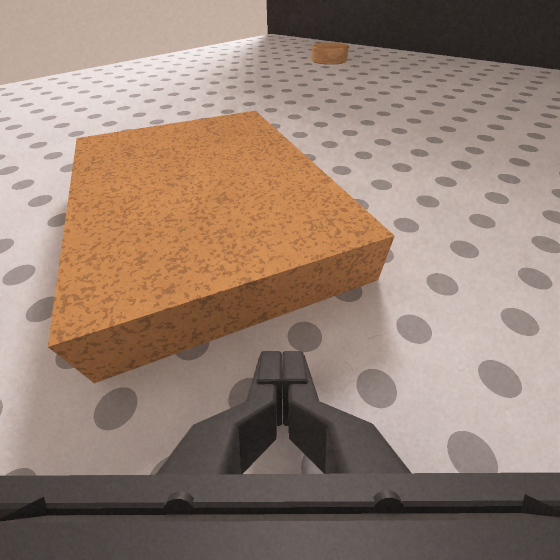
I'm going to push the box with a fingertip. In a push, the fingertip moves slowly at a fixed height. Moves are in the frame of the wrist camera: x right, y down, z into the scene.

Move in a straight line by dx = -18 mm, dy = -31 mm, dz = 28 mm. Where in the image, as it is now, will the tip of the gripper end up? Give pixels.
(243, 286)

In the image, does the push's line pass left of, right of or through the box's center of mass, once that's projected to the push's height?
Through it

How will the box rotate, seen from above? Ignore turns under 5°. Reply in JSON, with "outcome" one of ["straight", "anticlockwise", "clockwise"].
{"outcome": "straight"}

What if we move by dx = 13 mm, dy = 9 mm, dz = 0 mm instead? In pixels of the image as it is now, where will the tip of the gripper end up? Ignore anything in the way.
(317, 395)

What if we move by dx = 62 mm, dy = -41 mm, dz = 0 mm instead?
(446, 262)
